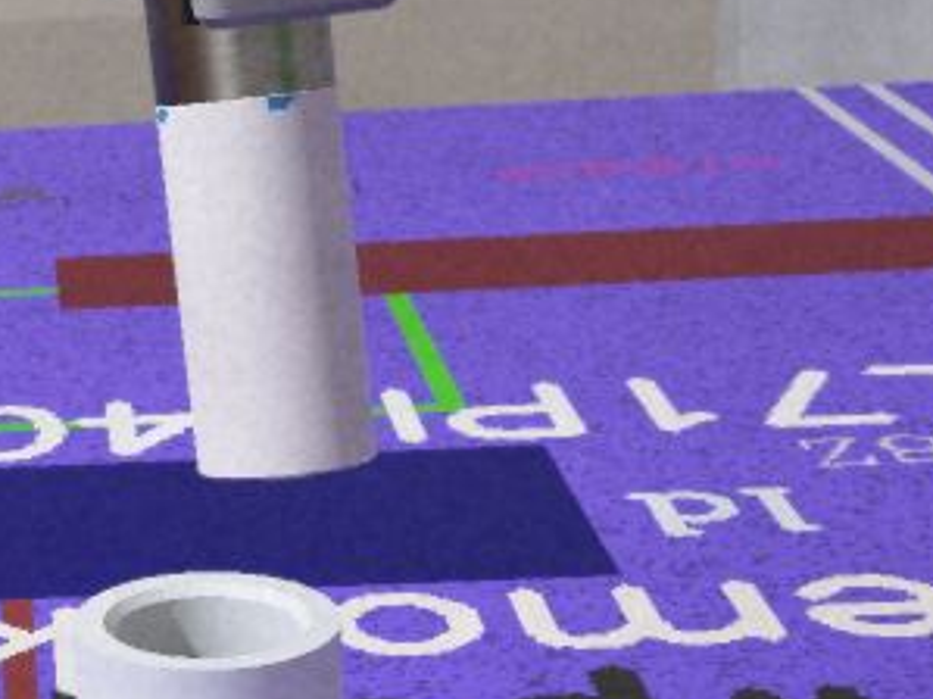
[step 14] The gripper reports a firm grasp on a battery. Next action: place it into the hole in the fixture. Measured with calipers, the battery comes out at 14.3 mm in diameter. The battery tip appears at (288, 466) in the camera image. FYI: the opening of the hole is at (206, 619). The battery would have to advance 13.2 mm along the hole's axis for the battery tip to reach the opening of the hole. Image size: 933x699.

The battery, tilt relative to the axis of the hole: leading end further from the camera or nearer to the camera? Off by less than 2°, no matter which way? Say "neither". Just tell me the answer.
Nearer
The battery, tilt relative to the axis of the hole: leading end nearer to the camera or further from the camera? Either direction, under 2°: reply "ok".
Nearer
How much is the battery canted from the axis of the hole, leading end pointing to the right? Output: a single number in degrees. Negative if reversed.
5
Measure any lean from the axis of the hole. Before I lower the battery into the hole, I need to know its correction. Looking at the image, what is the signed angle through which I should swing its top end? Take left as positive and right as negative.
-5°
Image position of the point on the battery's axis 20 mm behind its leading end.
(260, 219)
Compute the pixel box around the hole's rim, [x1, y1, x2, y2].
[114, 586, 300, 653]
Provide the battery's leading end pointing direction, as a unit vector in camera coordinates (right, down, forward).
[0.13, 0.98, 0.12]
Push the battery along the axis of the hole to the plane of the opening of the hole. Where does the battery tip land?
(290, 618)
